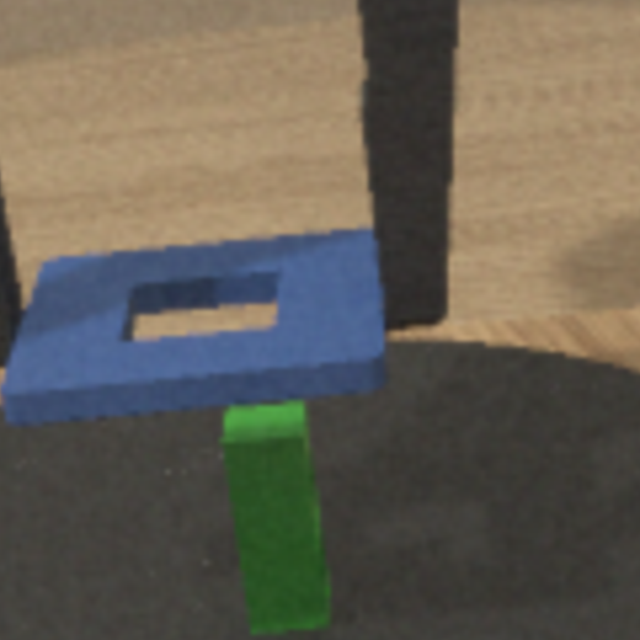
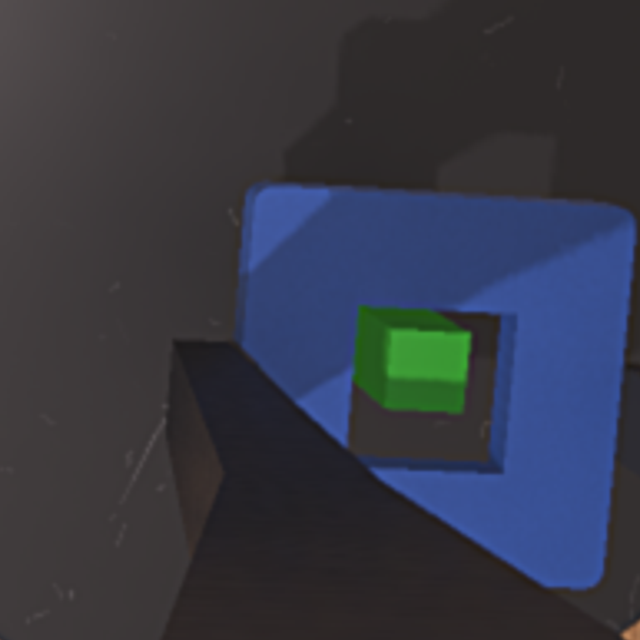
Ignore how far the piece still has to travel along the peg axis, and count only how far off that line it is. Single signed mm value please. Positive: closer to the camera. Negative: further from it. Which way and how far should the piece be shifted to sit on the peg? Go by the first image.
2
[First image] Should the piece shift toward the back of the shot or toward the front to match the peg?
Toward the front
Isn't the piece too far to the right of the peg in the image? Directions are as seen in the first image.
No
